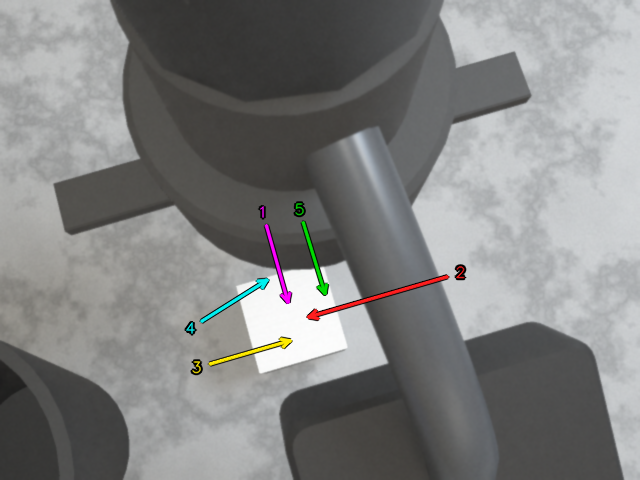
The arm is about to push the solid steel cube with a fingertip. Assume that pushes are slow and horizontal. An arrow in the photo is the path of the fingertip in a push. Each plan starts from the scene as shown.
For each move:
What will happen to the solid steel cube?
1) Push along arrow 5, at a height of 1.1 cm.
It slides, and turns clockwise by about 20° (seen from above).
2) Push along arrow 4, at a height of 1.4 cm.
It slides, and turns clockwise by about 40° (seen from above).
